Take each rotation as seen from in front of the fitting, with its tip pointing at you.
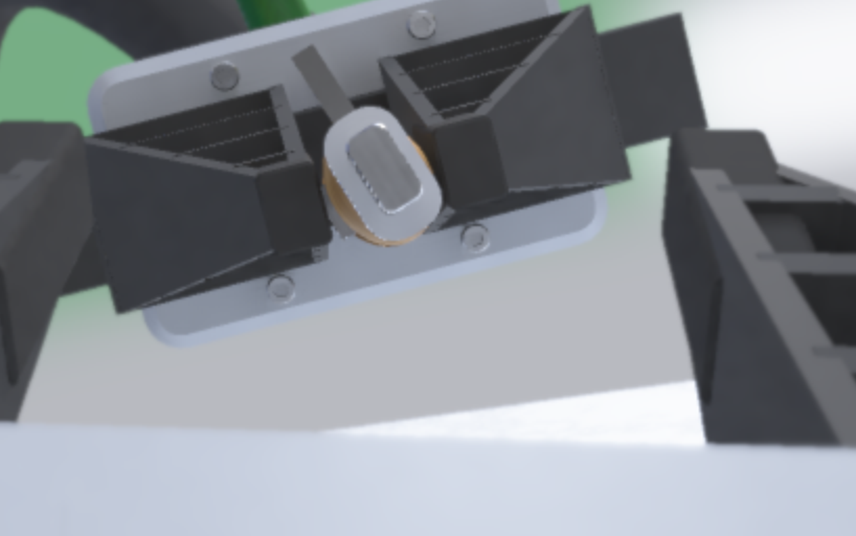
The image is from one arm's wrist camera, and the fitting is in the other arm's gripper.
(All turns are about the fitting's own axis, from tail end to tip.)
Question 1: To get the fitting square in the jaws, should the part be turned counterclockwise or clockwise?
clockwise
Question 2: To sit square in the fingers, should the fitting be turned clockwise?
yes
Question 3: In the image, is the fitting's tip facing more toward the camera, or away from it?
toward
